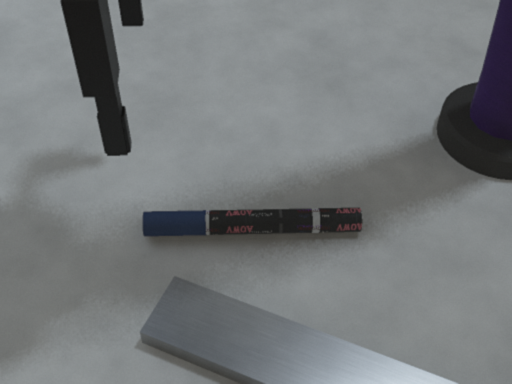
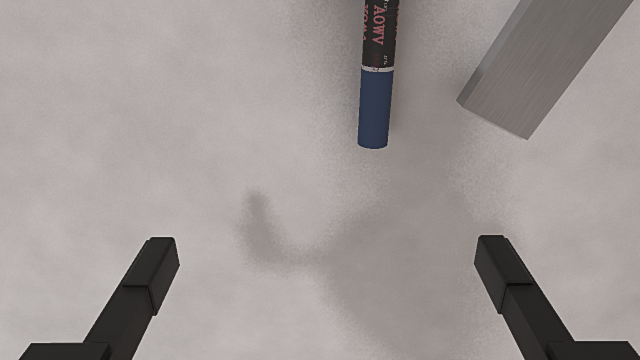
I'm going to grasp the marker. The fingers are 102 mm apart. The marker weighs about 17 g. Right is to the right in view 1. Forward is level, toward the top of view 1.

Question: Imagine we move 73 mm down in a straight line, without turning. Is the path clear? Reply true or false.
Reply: true
